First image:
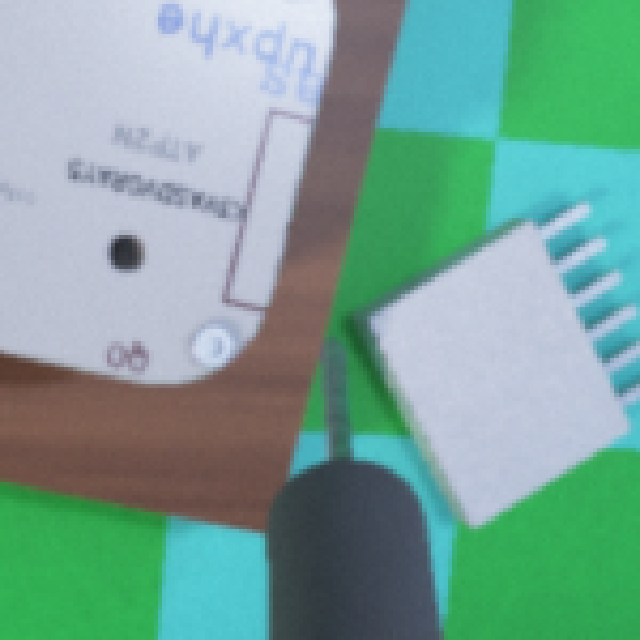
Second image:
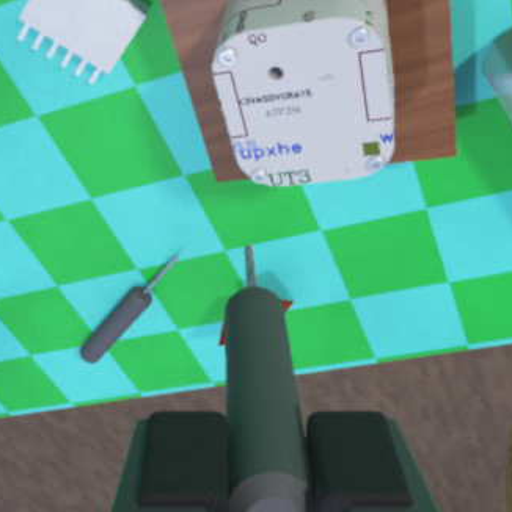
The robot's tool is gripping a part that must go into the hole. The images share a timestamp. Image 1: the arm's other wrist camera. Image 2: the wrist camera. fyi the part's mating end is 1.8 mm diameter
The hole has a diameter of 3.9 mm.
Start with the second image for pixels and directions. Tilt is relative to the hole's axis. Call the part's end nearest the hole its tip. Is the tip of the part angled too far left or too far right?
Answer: Too far left
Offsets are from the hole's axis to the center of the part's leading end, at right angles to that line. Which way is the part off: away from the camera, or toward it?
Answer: toward
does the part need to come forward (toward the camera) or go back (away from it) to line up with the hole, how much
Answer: back, 1.5 mm
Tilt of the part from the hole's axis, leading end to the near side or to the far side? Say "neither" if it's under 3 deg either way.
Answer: Far side
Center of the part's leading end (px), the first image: (331, 337)
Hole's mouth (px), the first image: (127, 253)
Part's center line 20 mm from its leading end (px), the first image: (340, 449)
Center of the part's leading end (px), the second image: (248, 244)
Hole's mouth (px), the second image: (275, 73)
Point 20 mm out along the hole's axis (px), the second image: (268, 120)
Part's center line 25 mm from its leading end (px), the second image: (252, 296)
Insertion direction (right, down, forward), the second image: [0.13, -0.75, 0.65]
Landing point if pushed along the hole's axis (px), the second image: (276, 69)
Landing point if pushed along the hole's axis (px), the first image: (120, 265)
